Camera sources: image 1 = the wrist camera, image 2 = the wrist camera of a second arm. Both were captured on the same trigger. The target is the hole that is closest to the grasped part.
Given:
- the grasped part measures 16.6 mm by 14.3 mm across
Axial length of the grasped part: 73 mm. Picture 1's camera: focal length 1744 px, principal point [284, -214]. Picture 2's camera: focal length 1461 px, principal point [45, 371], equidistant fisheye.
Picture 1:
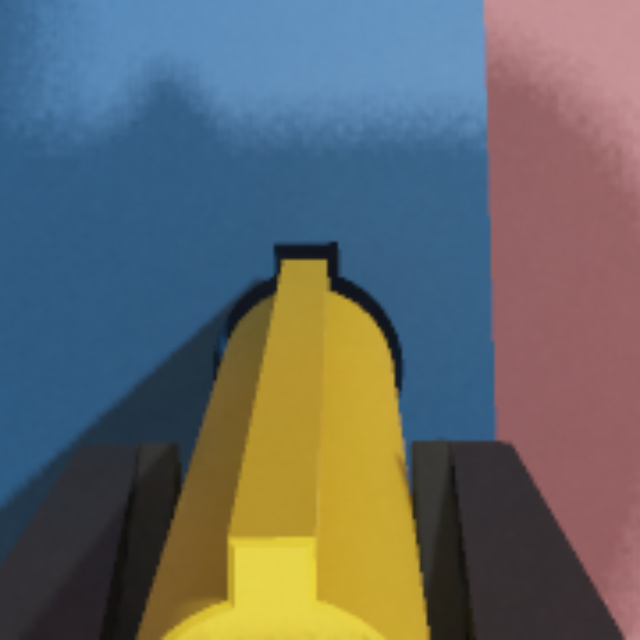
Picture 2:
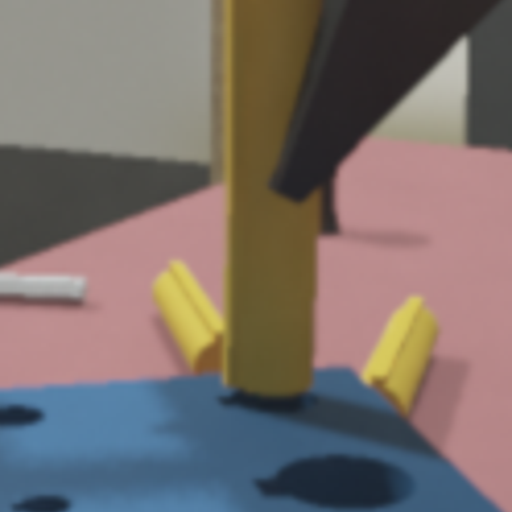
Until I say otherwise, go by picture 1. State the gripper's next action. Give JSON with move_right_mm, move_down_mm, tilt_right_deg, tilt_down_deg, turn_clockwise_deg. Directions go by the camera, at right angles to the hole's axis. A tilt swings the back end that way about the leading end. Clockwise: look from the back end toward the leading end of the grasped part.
{"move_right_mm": 0.0, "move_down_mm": 0.0, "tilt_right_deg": 0, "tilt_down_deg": 0, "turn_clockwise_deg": 0}
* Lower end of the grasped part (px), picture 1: [307, 375]
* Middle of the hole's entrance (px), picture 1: [308, 367]
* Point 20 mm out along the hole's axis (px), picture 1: [303, 428]
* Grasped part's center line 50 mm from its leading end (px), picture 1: [290, 584]
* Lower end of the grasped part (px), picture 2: [274, 383]
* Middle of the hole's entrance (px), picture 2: [274, 398]
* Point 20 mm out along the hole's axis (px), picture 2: [277, 292]
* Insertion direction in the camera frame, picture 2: [0.02, 0.95, 0.32]
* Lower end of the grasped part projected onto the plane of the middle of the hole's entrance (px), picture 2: [274, 398]
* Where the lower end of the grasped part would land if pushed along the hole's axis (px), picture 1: [308, 367]
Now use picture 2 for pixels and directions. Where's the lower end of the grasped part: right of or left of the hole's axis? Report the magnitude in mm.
0.0 mm
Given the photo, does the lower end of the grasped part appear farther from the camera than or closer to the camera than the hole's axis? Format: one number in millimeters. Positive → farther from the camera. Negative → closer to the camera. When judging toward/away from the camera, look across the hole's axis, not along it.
0.0
